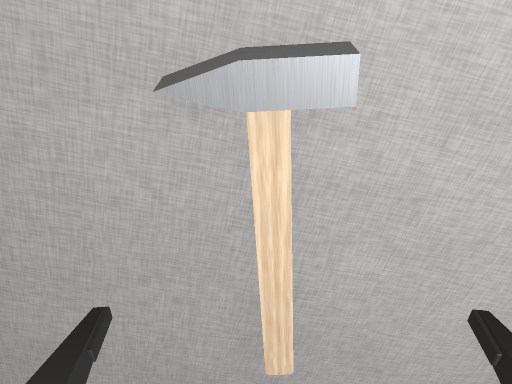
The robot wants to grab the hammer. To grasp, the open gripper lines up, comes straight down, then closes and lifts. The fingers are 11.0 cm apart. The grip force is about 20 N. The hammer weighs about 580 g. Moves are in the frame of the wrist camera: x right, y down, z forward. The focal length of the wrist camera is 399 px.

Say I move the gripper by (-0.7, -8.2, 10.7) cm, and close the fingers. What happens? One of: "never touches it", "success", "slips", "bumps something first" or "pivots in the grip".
success

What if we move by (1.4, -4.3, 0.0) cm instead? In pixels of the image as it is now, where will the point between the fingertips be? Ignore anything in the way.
(336, 172)

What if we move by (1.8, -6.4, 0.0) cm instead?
(347, 106)

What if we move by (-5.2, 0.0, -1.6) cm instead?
(98, 331)

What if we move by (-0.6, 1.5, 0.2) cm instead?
(270, 360)

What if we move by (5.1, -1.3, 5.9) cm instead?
(391, 245)

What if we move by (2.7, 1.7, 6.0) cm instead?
(337, 310)

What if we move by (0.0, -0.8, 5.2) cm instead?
(279, 259)

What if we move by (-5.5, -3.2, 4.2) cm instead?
(146, 203)
